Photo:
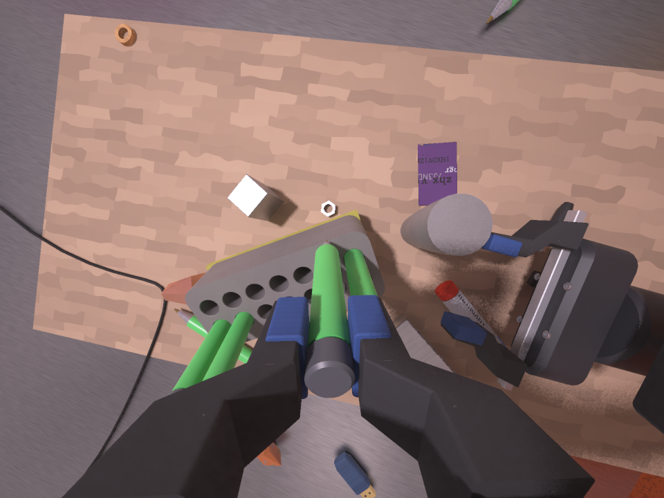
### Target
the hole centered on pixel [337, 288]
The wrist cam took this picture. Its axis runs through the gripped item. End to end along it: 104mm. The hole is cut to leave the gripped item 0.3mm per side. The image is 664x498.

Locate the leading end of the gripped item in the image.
(326, 241)
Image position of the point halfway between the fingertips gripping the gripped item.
(328, 324)
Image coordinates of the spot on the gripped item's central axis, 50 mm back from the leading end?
(327, 279)
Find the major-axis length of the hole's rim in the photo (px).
19 px
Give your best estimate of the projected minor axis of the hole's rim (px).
16 px
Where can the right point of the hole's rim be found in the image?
(347, 288)
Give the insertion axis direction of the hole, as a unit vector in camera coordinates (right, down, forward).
[-0.03, -0.38, 0.92]
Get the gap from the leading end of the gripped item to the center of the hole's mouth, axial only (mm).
4 mm
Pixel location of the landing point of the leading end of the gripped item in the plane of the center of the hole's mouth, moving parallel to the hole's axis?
(326, 239)
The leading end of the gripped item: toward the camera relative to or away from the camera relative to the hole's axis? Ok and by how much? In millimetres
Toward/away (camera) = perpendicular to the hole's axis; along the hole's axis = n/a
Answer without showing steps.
Toward, 39 mm
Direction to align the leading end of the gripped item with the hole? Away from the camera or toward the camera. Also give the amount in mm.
Away, 39 mm
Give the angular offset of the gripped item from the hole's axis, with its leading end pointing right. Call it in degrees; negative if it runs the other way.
0
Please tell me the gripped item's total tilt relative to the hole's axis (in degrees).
0°
